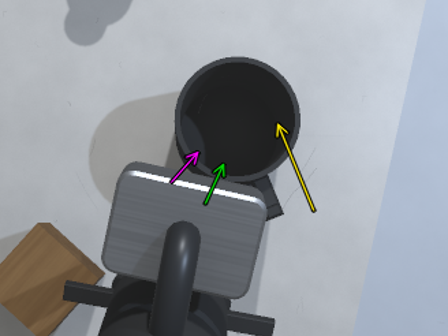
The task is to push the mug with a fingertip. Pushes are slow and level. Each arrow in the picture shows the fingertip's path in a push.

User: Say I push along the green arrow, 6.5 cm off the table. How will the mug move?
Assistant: It slides along with almost no turn.
